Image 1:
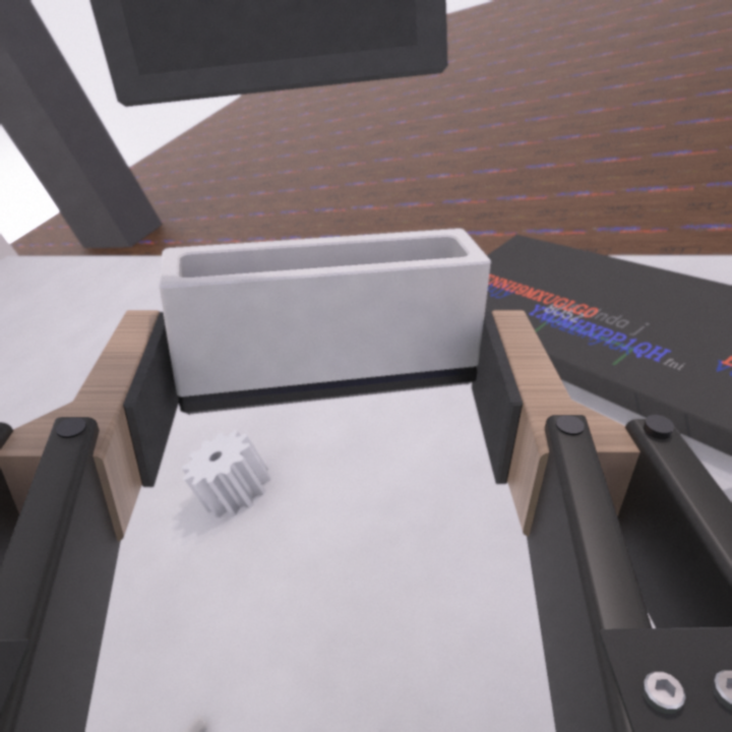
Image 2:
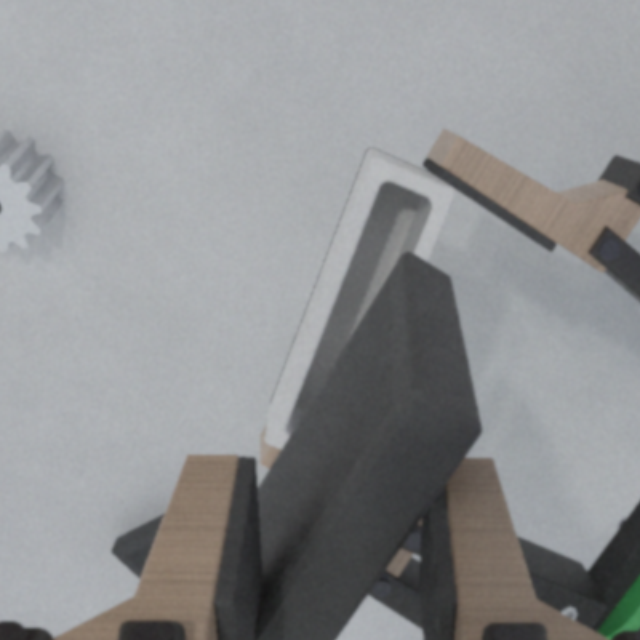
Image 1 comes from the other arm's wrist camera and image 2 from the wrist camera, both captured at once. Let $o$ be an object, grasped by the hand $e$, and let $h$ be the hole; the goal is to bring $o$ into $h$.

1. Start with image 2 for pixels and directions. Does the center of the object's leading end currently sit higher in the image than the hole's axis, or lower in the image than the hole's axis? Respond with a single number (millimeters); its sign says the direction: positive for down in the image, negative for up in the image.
6.1
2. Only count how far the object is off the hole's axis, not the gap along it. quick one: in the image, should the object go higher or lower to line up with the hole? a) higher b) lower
a
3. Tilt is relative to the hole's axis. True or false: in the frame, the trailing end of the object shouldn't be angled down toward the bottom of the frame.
True
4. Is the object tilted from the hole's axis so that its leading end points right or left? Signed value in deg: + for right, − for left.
3
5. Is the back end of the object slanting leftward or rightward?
It slants leftward.
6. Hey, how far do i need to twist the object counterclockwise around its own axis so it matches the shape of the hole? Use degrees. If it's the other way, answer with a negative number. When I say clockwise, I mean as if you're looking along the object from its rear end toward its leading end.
9
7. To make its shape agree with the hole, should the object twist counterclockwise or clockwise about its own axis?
Counterclockwise
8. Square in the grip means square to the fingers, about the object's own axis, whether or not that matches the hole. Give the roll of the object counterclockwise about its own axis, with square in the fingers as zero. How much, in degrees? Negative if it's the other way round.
-30
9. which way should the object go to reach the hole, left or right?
right
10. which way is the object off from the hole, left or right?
left
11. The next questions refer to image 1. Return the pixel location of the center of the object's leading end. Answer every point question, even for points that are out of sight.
(284, 85)
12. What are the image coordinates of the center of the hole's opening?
(325, 254)
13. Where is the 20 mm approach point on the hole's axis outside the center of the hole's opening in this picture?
(323, 155)
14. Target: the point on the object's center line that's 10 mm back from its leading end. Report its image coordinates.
(275, 22)
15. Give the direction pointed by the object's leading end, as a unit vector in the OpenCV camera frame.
[0.09, 0.83, 0.54]
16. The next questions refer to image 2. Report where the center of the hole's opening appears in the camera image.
(356, 322)
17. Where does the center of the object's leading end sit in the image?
(348, 392)
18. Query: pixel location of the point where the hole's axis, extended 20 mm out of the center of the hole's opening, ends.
(359, 344)
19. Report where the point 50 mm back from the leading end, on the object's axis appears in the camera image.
(338, 514)
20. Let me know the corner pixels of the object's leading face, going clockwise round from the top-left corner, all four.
(407, 254), (447, 279), (296, 514), (258, 494)
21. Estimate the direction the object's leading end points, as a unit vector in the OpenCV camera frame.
[-0.01, -0.48, 0.88]
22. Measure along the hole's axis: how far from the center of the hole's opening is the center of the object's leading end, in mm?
32.6 mm
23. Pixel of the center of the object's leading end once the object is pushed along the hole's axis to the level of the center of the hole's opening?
(344, 350)
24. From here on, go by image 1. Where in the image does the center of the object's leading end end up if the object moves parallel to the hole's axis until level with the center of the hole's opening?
(293, 256)
